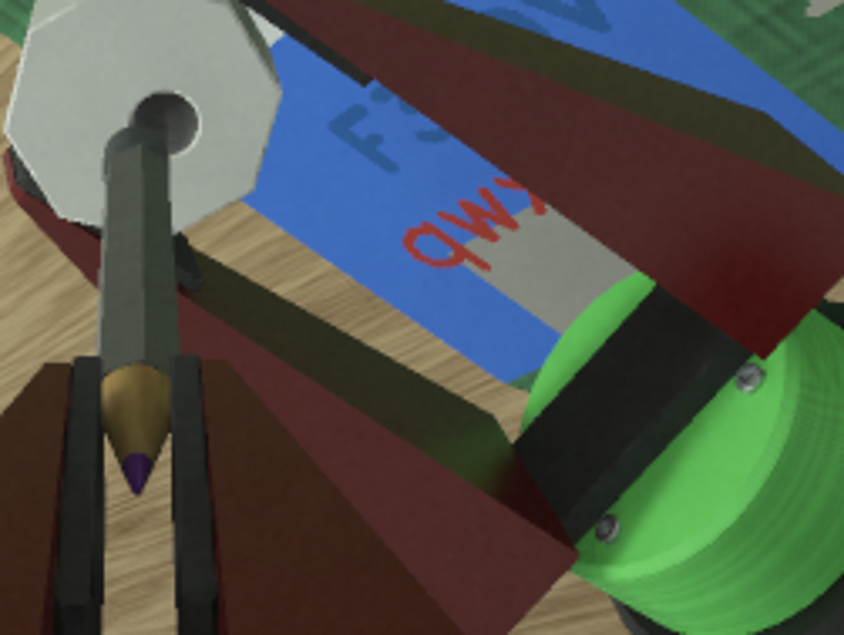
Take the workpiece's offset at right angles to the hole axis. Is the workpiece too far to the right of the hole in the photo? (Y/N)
N
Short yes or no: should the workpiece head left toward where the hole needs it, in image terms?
No
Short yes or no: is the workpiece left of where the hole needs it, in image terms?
Yes
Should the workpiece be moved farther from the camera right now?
Yes
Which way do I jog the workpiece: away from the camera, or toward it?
away
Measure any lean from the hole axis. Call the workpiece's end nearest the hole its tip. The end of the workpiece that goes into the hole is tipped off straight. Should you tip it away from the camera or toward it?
toward
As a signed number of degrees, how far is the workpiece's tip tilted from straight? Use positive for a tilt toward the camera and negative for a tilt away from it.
-1.7°
